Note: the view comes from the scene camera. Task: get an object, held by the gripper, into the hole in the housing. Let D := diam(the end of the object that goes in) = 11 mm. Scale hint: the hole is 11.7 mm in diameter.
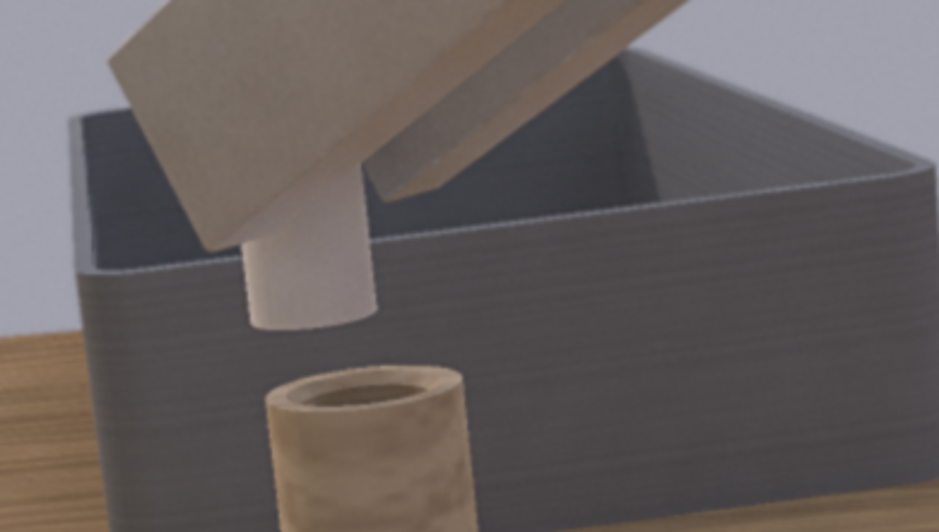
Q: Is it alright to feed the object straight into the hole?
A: Not yet. Shift the object 0.0036 m right and 0.0042 m away from the camera. Then push it straight in.
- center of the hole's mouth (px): (363, 387)
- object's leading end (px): (313, 316)
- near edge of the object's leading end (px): (314, 327)
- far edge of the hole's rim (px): (361, 374)
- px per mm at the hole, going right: 11.3
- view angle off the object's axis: 80°
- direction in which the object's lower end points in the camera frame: [0.12, 0.97, 0.22]
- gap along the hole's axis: 0.0077 m
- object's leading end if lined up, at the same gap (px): (354, 303)
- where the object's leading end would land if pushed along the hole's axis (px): (323, 402)
